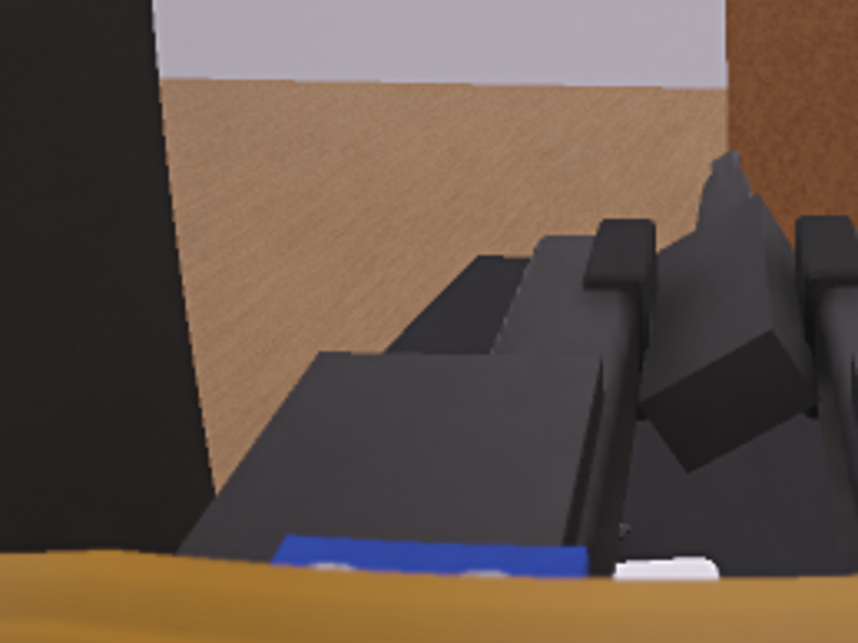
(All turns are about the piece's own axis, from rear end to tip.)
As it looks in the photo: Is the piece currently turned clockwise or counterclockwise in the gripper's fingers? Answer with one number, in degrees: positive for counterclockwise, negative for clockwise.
31

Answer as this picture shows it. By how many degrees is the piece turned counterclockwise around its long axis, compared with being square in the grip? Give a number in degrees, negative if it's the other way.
31

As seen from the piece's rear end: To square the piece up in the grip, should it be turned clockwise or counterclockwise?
Clockwise

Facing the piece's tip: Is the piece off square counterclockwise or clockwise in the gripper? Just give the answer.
Clockwise
